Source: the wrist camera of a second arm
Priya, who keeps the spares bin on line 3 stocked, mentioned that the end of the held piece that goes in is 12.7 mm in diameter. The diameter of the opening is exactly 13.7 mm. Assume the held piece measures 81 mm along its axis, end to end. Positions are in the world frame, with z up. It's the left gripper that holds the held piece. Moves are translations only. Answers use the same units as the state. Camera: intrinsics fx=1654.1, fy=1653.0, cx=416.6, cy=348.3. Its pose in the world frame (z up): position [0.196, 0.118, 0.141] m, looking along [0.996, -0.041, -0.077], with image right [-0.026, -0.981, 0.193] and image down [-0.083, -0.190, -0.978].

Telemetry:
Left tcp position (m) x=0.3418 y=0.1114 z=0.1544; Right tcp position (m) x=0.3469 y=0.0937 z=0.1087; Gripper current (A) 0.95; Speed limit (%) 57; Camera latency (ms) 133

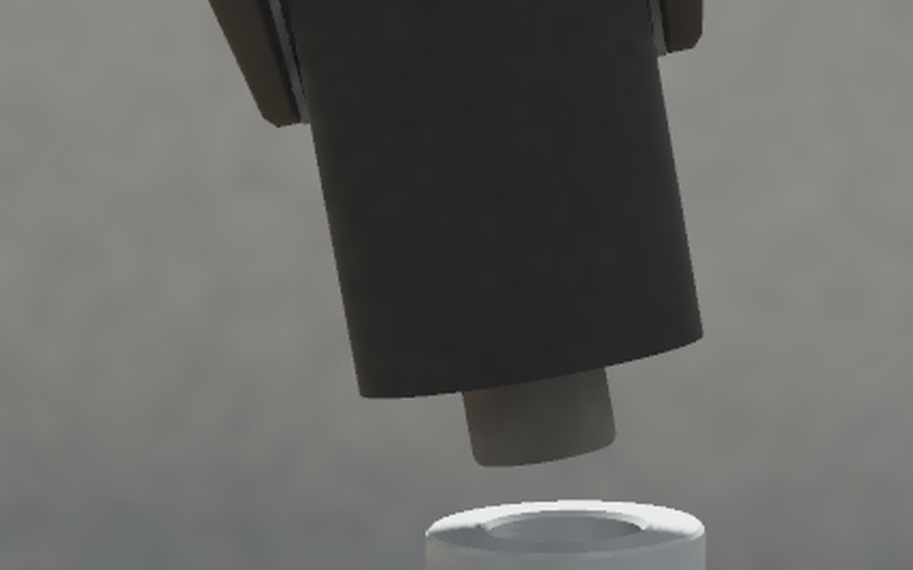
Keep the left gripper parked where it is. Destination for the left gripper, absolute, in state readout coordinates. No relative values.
x=0.3418 y=0.1114 z=0.1544

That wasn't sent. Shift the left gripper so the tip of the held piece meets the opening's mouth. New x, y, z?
x=0.3410 y=0.1086 z=0.1484
